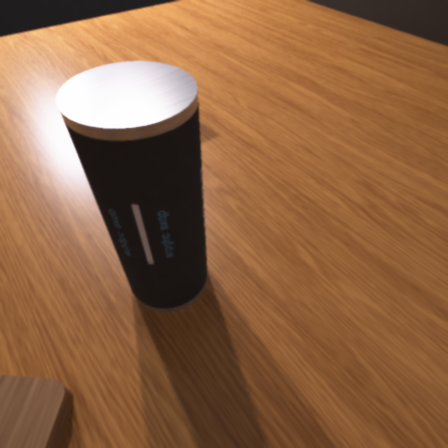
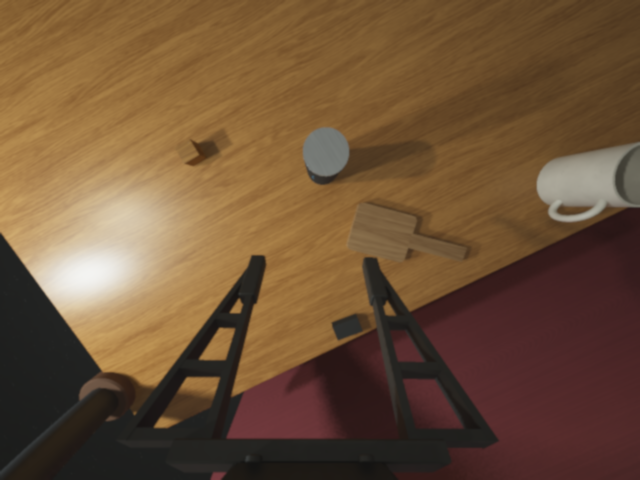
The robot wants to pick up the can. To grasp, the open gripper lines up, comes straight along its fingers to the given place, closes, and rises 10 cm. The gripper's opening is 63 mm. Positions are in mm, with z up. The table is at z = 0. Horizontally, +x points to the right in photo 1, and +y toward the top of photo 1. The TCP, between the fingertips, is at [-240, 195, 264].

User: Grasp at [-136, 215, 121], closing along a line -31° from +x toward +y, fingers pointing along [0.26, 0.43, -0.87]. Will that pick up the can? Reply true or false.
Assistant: true
